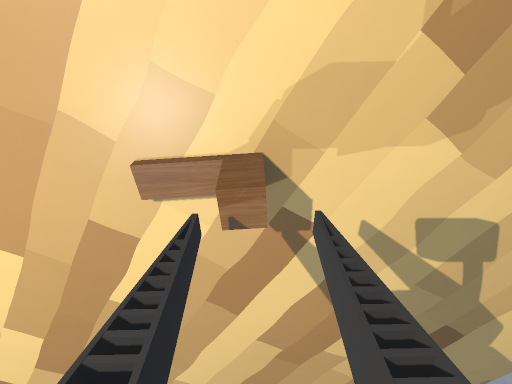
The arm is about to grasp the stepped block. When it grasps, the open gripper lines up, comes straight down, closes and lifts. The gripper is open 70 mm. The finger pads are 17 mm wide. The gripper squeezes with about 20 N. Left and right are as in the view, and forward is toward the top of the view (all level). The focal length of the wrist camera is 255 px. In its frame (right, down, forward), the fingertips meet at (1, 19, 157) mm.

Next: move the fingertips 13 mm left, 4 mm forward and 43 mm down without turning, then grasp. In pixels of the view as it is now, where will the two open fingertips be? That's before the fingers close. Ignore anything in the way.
(192, 184) and (285, 182)

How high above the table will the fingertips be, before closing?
41 mm

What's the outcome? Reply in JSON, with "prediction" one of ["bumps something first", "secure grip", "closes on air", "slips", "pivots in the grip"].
{"prediction": "secure grip"}

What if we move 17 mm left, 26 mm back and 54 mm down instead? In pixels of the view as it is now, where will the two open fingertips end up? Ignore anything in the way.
(194, 209) and (277, 208)

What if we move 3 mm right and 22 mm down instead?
(209, 204) and (311, 202)

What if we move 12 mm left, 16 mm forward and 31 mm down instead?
(188, 178) and (290, 175)

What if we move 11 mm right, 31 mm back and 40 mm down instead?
(226, 224) and (312, 222)

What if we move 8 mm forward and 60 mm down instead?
(212, 170) and (299, 168)

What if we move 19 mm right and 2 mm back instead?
(230, 227) and (343, 225)

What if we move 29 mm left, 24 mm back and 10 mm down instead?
(164, 242) and (265, 240)

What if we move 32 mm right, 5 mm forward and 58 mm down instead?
(252, 174) and (340, 172)
